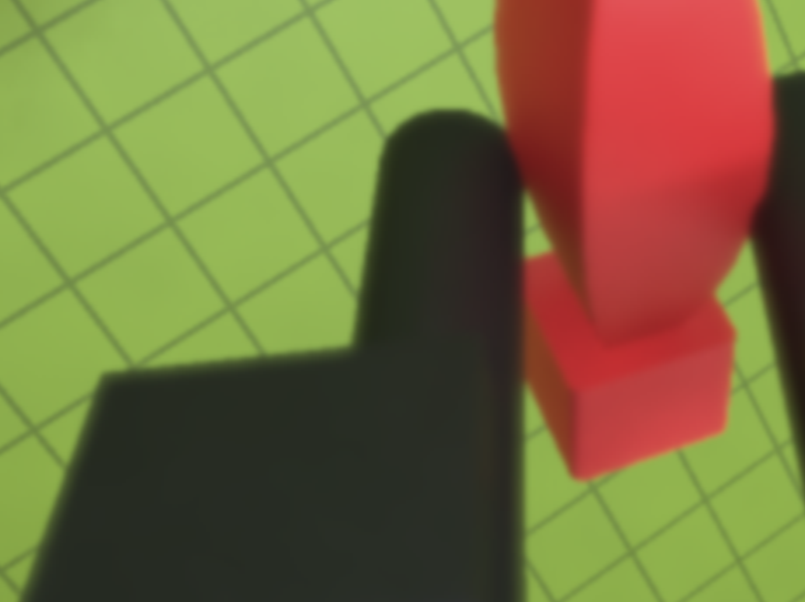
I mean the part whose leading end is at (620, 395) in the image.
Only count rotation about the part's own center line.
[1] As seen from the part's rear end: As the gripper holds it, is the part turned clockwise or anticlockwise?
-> Anticlockwise
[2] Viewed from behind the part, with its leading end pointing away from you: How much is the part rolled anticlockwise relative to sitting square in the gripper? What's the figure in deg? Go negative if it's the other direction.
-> 19
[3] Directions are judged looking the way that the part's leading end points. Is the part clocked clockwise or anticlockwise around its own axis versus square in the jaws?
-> Anticlockwise
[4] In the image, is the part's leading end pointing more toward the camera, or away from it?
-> Away
